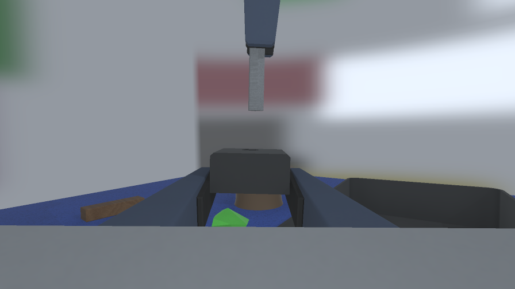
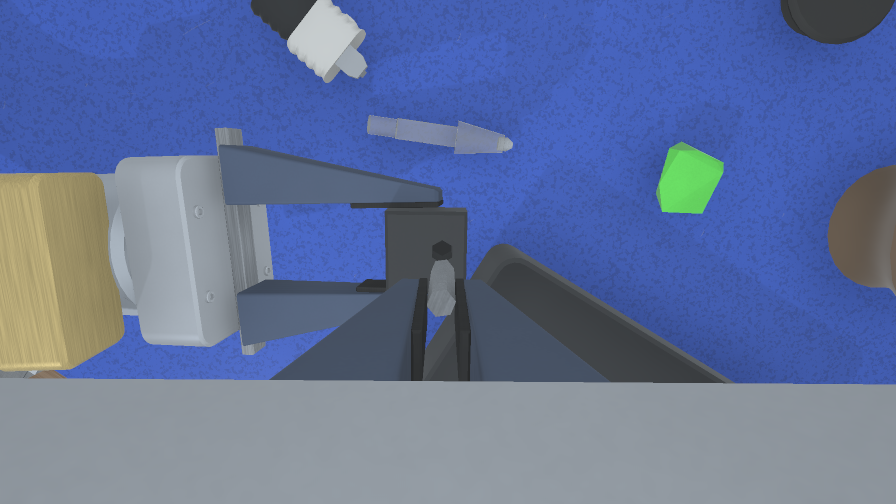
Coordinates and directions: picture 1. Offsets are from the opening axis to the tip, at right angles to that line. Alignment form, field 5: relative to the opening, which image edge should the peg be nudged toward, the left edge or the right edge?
Left edge
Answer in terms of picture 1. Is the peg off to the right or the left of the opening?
It's off to the right.
